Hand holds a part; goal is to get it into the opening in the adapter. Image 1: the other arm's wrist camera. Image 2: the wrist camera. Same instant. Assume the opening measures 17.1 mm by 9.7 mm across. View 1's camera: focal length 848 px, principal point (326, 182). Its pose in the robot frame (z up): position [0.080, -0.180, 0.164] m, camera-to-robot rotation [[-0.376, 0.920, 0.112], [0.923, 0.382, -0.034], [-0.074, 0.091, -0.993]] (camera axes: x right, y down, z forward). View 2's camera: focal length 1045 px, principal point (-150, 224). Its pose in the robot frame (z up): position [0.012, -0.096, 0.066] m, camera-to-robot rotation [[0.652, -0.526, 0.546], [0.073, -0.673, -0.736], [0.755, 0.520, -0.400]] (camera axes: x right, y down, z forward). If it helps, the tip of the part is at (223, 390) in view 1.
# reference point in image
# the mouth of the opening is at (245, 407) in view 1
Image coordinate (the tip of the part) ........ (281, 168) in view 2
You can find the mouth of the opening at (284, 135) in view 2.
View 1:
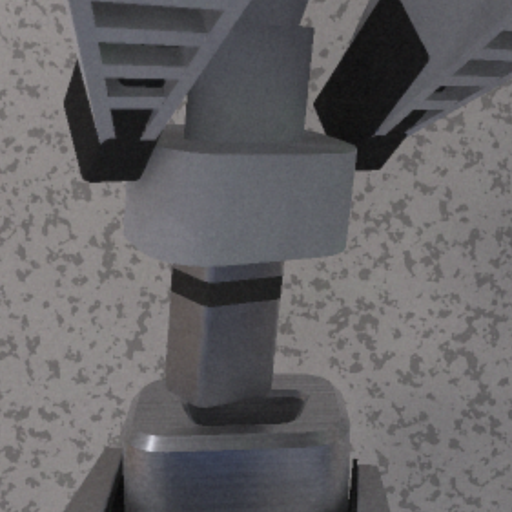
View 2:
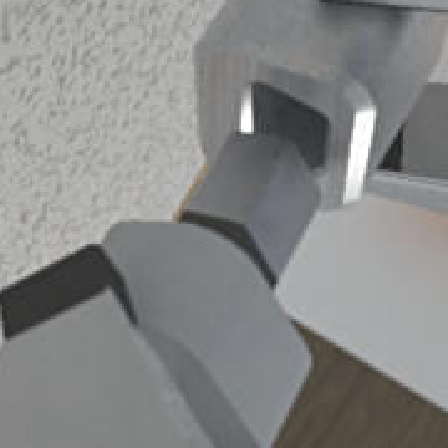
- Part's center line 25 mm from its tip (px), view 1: (238, 217)
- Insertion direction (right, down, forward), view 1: [-0.01, 0.99, 0.17]
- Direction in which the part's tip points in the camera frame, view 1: [-0.11, 0.97, 0.21]
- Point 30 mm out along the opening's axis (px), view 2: (169, 322)
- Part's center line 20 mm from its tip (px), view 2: (214, 287)
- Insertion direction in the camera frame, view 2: [0.57, -0.77, 0.27]
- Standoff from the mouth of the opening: 3 mm
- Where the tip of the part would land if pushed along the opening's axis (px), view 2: (291, 151)
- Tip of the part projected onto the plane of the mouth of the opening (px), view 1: (223, 410)

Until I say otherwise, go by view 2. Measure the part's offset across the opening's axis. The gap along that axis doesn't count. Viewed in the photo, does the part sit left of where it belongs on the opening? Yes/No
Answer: No

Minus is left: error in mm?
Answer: 2 mm

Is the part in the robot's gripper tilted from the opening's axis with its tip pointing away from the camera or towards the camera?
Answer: Away

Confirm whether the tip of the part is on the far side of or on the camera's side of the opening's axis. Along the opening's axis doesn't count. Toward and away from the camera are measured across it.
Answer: Far side

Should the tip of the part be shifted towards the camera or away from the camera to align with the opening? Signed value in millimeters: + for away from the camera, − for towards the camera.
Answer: -3

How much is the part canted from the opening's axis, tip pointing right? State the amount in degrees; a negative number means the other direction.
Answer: -2

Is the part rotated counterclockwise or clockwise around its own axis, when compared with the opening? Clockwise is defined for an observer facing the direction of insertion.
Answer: Counterclockwise

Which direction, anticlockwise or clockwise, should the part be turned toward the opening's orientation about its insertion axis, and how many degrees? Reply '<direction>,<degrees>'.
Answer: clockwise,27

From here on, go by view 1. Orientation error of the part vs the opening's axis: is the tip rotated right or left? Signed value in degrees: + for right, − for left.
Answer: -5

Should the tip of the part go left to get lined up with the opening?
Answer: No

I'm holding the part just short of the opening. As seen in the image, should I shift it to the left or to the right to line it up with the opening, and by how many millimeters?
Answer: To the right, 3 mm
